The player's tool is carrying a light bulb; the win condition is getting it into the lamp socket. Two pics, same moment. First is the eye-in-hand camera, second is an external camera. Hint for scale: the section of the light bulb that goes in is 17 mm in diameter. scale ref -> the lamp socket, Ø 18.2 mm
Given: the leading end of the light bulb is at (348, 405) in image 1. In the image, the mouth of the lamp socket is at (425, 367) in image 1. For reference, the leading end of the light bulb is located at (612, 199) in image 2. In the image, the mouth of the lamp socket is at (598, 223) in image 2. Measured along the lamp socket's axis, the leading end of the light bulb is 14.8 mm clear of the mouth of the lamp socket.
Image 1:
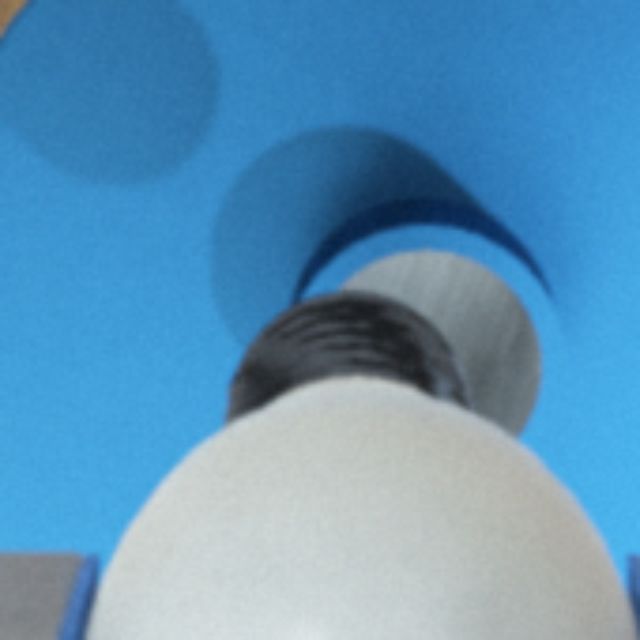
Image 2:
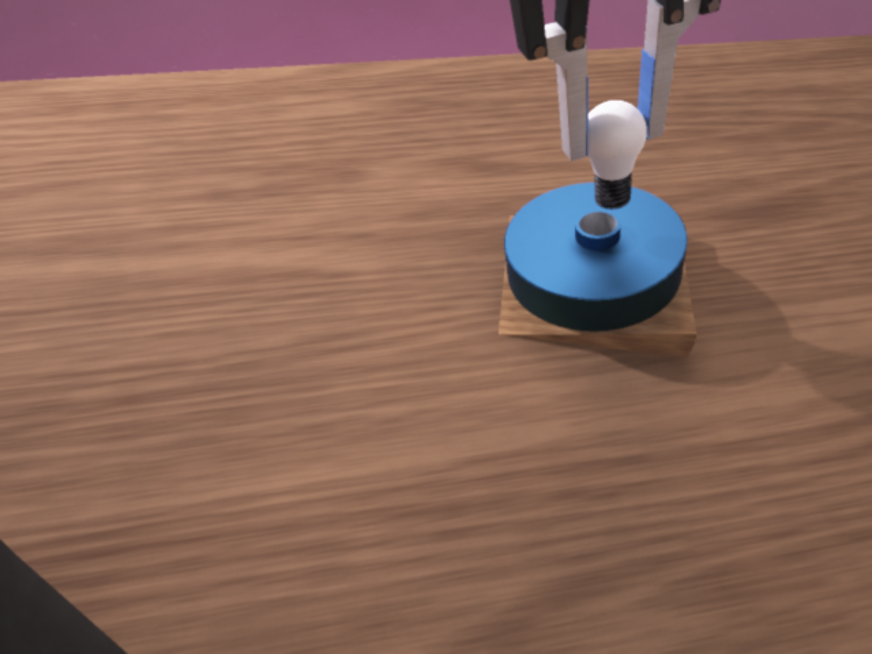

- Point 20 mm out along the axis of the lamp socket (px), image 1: (436, 478)
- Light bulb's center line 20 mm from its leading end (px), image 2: (613, 163)
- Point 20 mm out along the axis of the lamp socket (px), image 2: (598, 190)
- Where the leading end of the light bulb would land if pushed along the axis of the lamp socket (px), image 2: (611, 223)
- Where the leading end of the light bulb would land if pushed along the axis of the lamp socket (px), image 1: (350, 331)

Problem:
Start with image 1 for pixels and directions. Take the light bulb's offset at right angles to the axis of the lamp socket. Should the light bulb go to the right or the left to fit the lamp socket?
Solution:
It should go to the right.

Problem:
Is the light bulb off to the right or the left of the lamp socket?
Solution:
It's off to the left.

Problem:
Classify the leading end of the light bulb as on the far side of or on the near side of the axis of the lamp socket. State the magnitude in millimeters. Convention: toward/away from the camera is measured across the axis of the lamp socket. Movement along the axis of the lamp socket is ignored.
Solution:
3.0 mm to the near side

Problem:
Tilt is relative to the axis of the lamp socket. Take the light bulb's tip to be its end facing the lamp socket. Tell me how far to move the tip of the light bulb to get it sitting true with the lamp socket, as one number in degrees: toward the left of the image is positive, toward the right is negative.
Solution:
-1.5°

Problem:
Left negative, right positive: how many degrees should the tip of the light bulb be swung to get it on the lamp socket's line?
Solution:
1.5°
